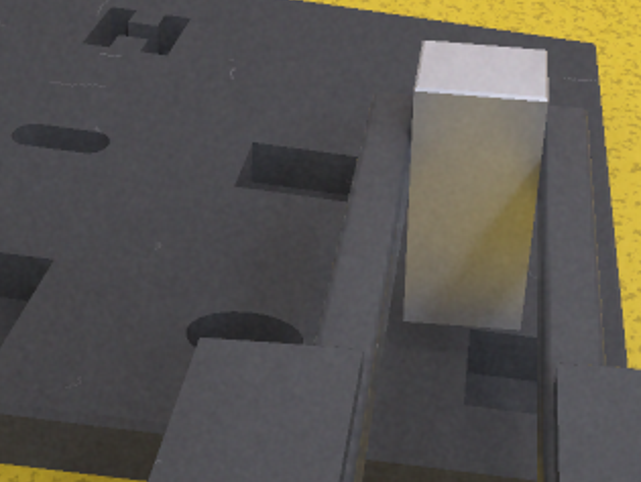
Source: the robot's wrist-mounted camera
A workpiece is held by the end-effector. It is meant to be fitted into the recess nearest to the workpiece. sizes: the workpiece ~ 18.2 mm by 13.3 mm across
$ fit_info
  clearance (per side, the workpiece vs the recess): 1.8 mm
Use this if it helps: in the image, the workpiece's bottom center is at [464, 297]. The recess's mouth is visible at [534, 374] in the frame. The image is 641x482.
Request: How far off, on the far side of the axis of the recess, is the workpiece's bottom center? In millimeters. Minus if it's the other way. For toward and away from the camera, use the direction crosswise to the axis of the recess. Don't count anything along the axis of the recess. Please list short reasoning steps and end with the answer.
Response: Bottom at [464, 297], recess at [534, 374]
Gap along the axis ≈ 9.2 mm
Pushed straight in, it lands at [456, 340]
Its miss has a component of 17.5 px to the far side
Scale that way ≈ 4.35 px/mm
Offset = 17.5 / 4.35 = 4.0 mm
Final answer: 4.0
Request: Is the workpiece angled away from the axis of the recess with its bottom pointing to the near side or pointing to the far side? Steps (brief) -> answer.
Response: Bottom at [464, 297]
30 mm back along its center line: [476, 146]
If it were straight, that would be at [490, 142]
The difference has a component of 6.5 px to the near side
At about 3.69 px/mm, that's 6.5 / 3.69 = 1.8 mm
Its tail end leans asin(1.8 / 30) = 3° that way, so its bottom points to the far side
Final answer: far side
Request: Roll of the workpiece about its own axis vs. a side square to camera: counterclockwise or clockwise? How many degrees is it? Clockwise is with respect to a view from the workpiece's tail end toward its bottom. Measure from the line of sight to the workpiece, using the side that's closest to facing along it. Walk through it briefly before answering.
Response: Across its bottom, its midline runs from [410, 293] to [518, 301]
Square to the camera, that would run from [410, 293] to [518, 301]
So it's rolled about 0°
Final answer: 0 deg
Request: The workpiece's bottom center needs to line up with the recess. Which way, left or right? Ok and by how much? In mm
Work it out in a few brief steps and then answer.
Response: Bottom at [464, 297], recess at [534, 374]
Gap along the axis ≈ 9.2 mm
Pushed straight in, it lands at [456, 340]
Its miss has a component of 82.4 px left
Scale that way ≈ 6.15 px/mm
Offset = 82.4 / 6.15 = 13.4 mm
Final answer: right, 13.4 mm
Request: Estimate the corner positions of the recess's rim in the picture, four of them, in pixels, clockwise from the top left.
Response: [469, 328], [598, 345], [603, 422], [463, 405]
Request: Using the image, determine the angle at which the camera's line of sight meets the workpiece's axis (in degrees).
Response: 46 deg
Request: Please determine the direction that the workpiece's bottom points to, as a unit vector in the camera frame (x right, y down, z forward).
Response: [-0.08, 0.85, 0.52]
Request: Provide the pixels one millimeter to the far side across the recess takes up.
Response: 4.4
